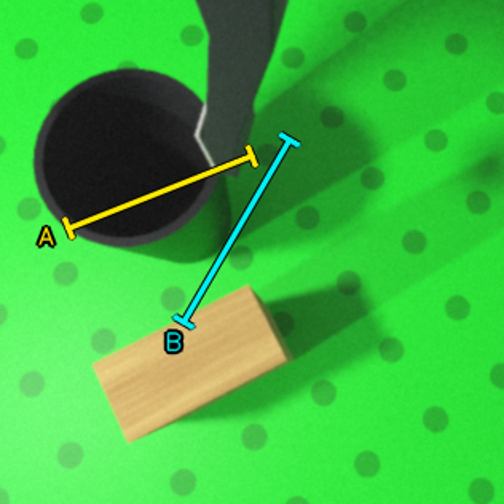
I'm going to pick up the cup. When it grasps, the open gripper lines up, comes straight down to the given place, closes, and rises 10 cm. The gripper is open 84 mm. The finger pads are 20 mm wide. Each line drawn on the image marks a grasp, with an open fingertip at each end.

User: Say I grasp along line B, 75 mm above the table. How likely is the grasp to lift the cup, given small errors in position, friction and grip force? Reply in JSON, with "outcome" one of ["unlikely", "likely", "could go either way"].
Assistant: {"outcome": "unlikely"}
